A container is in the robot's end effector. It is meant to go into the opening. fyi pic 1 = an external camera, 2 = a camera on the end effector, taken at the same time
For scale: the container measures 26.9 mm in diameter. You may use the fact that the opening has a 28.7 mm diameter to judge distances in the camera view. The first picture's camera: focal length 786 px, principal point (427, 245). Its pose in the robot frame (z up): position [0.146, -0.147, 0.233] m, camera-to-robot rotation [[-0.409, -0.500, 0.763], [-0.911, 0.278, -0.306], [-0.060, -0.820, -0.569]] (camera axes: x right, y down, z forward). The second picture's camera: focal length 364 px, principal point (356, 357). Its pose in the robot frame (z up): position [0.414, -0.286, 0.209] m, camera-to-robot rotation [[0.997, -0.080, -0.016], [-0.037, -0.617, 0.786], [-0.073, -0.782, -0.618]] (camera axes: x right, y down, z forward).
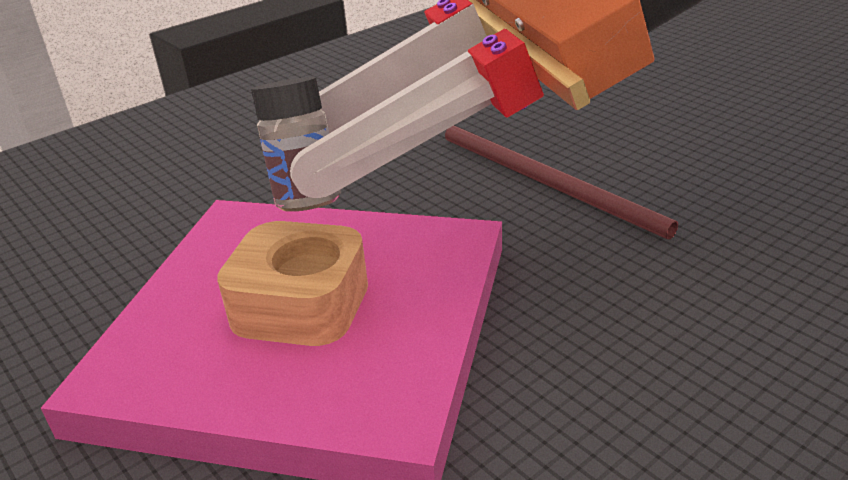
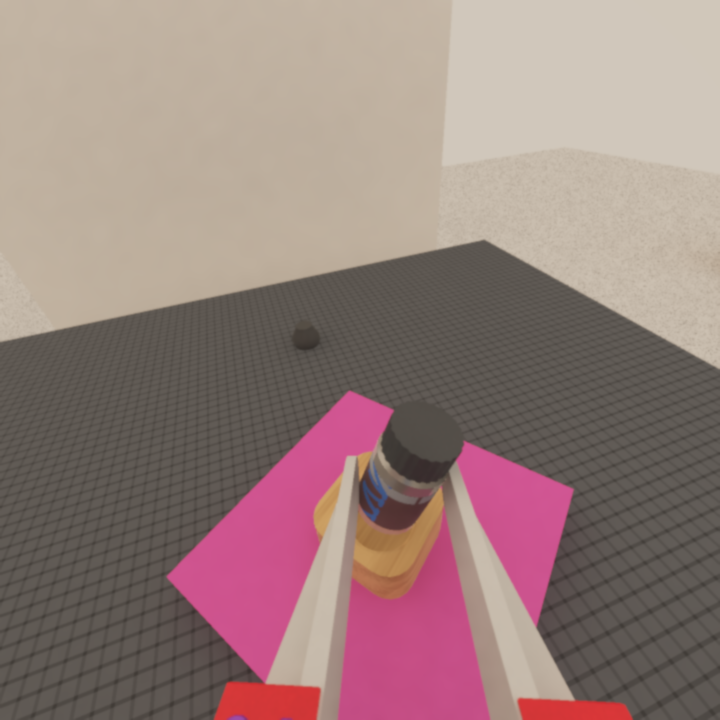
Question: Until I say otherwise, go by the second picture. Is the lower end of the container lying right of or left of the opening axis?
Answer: right

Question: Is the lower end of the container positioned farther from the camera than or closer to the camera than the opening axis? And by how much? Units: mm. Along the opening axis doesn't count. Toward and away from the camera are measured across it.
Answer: closer, 5.5 mm

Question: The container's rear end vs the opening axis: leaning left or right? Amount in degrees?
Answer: right, 18 deg

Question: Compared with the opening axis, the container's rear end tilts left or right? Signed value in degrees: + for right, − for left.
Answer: 18
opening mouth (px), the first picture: (305, 252)
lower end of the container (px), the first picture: (309, 203)
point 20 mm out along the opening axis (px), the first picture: (297, 211)
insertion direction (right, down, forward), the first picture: [0.06, 0.82, 0.57]
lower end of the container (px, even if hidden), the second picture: (385, 503)
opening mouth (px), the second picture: (380, 517)
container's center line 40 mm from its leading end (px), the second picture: (418, 445)
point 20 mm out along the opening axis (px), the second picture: (379, 493)
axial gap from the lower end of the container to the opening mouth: 21.3 mm
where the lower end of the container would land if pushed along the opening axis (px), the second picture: (387, 529)
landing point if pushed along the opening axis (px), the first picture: (316, 246)

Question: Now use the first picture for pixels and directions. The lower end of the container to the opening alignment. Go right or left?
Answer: left

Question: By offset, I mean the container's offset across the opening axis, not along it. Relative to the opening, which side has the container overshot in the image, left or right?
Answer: Right
